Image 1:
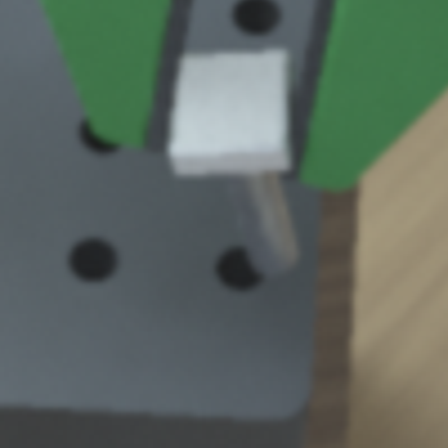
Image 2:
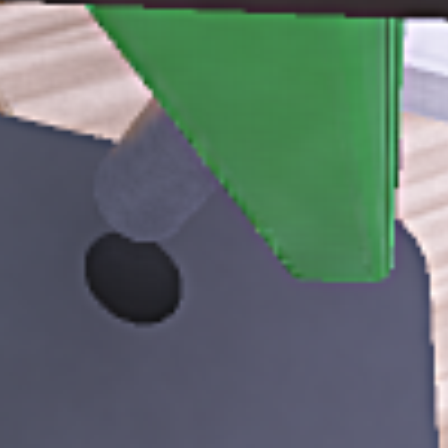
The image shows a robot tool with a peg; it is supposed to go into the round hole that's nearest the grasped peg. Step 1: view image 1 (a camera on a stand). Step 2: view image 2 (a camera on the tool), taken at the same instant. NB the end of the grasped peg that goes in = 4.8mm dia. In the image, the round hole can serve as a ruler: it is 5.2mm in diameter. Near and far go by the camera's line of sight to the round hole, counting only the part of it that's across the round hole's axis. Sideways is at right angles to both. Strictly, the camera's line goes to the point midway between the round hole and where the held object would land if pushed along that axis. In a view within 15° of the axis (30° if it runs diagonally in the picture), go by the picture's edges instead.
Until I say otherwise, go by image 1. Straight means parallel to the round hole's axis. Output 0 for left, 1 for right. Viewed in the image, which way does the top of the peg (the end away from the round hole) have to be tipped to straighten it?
1

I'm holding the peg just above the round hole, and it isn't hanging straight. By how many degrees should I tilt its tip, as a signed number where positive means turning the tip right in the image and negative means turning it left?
-10°

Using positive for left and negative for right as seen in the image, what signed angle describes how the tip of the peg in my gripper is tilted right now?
-10°

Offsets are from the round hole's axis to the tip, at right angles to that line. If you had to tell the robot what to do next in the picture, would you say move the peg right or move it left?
I'd say move it left.

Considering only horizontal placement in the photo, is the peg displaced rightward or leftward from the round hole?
It's displaced rightward.

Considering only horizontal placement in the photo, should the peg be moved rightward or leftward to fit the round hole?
It should be moved leftward.
